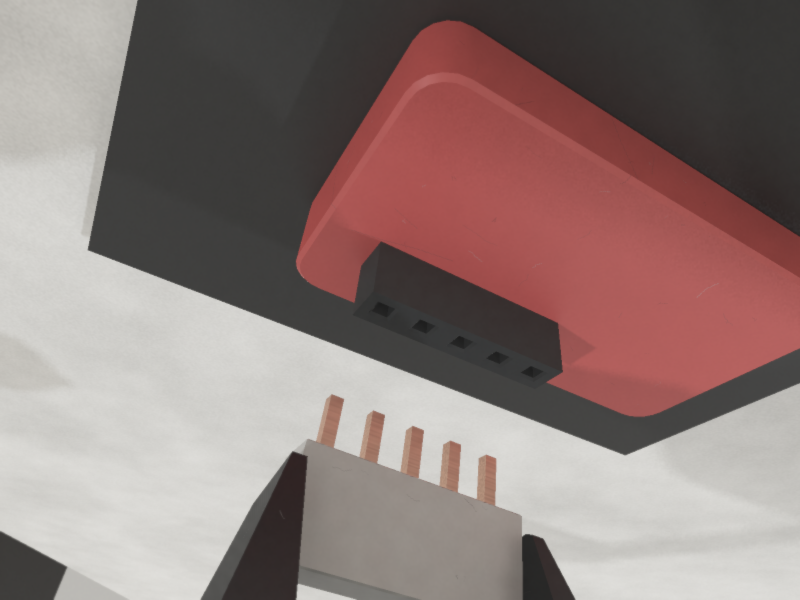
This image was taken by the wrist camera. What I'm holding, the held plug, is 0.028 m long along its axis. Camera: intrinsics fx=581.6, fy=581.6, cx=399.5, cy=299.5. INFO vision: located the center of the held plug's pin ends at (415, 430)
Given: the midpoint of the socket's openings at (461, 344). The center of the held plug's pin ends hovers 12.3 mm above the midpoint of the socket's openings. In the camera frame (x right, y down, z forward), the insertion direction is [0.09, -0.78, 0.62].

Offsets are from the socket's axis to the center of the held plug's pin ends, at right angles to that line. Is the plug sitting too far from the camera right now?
Yes

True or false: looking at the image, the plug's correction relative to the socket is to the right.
True

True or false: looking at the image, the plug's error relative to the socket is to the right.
False

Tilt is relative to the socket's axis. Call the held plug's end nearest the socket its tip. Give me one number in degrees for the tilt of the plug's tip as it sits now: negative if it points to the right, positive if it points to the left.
-2°

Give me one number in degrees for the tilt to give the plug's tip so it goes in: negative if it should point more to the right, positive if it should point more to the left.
+2°

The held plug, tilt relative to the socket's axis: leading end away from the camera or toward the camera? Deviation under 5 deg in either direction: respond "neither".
neither

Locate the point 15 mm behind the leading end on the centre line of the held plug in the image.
(404, 513)

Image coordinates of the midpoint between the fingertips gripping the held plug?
(403, 516)

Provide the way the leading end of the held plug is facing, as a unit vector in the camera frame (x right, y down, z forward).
[0.13, -0.77, 0.63]

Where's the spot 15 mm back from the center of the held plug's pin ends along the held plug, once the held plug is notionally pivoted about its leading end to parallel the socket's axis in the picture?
(408, 514)
